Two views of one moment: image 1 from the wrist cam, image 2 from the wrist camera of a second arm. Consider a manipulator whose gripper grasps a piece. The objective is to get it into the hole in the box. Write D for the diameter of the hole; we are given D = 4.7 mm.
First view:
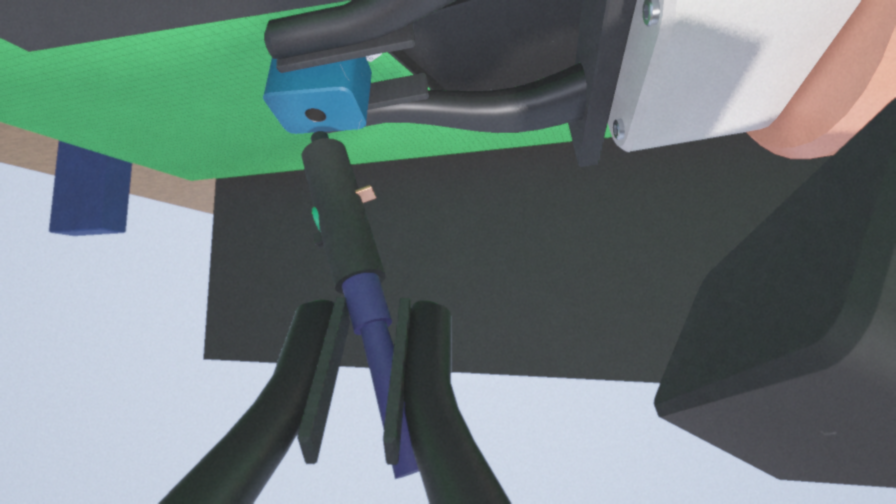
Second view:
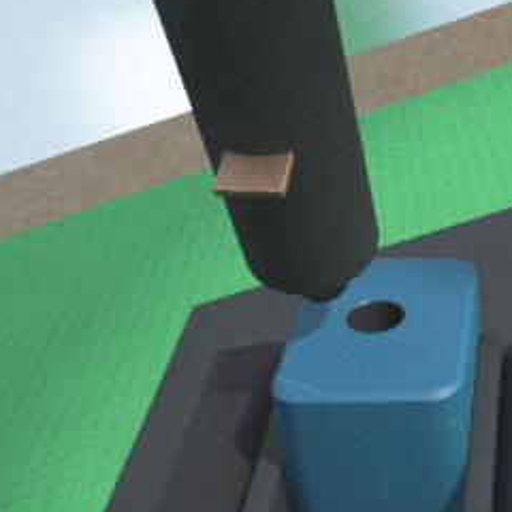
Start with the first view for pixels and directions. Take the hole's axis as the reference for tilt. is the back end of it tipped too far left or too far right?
right
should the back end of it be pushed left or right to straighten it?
left
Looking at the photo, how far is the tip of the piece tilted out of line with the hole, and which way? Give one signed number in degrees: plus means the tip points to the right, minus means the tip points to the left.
-18°
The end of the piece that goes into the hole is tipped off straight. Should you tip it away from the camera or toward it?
toward
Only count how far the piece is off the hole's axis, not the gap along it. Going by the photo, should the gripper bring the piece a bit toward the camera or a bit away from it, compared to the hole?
A bit toward the camera, 3.6 mm.
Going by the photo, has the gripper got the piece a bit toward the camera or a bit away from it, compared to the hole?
A bit away from the camera, 3.6 mm.
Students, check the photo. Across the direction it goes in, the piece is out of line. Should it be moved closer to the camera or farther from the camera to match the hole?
Closer
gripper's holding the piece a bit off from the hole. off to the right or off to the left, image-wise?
to the right
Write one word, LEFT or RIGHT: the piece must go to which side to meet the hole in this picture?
LEFT
